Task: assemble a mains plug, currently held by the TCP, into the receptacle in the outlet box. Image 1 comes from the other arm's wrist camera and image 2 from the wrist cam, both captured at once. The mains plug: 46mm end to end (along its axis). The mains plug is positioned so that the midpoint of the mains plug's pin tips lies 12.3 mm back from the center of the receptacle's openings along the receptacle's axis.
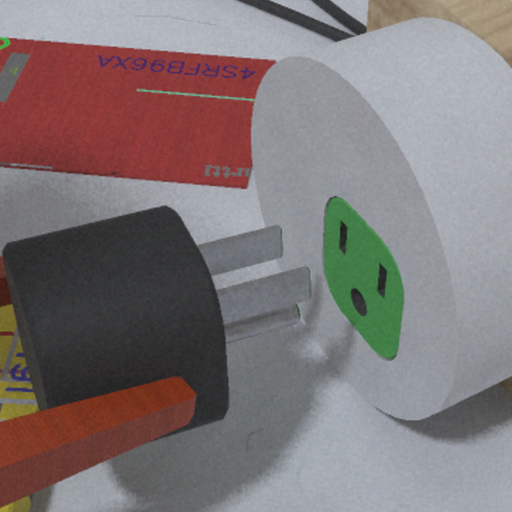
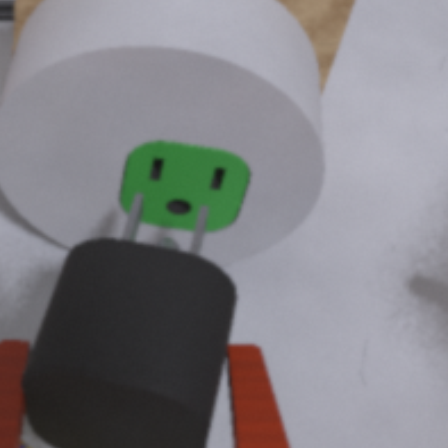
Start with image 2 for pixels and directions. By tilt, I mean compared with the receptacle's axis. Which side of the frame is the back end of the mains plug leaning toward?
Left
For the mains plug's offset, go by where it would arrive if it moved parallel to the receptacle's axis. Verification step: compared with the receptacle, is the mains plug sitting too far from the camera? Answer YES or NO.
NO
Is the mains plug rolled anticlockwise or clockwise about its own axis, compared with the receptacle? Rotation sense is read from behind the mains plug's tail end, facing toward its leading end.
Anticlockwise
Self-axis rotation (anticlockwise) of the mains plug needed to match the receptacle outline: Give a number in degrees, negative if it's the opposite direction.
-6.2
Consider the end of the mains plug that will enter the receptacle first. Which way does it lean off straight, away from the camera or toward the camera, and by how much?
Away from the camera, 1.5°
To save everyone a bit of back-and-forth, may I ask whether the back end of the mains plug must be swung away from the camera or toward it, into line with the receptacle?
Away
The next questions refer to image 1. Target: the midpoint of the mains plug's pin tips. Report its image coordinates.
[295, 284]
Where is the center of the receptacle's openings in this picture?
[360, 279]
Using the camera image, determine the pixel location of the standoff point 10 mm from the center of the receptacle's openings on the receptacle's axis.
[312, 299]
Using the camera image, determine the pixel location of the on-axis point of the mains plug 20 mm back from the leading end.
[186, 314]
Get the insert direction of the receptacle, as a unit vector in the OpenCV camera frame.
[0.85, -0.33, 0.41]
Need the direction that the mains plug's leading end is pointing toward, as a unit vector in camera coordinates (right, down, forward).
[0.91, -0.24, 0.33]
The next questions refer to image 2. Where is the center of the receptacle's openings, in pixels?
[183, 189]
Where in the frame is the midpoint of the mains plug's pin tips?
[170, 225]
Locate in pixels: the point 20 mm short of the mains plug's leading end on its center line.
[147, 305]
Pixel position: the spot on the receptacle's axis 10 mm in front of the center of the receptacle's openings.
[180, 227]
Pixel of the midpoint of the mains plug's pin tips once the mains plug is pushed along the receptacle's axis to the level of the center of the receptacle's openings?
[175, 179]
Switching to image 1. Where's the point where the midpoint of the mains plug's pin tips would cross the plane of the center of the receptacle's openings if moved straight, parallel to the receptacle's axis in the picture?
[354, 260]
